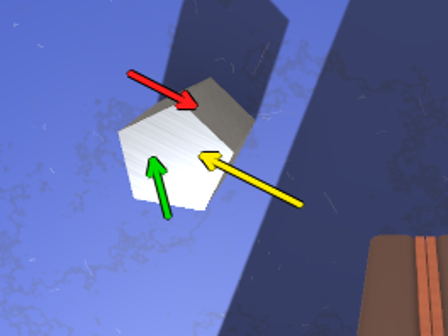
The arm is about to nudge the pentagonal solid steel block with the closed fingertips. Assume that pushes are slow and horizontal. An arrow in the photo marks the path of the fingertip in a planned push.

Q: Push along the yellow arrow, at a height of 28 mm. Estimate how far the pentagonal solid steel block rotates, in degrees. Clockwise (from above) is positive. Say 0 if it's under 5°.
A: 0
